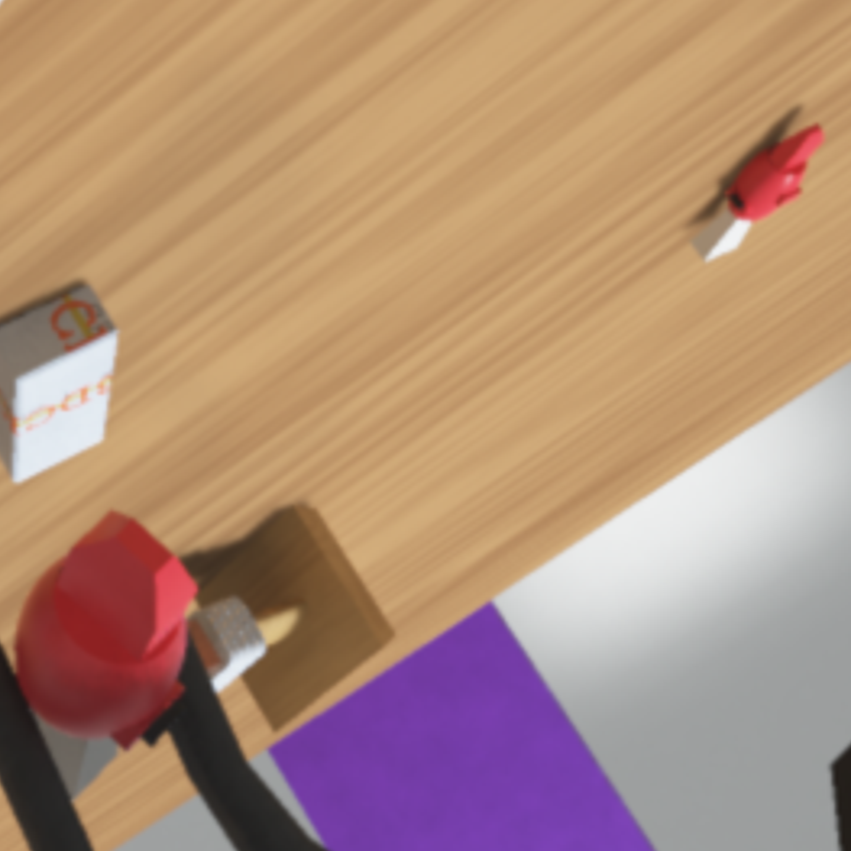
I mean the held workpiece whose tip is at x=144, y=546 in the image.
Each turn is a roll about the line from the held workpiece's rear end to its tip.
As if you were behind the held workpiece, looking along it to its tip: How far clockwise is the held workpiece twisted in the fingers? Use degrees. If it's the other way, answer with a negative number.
18

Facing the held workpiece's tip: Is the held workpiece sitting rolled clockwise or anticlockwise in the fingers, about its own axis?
Anticlockwise
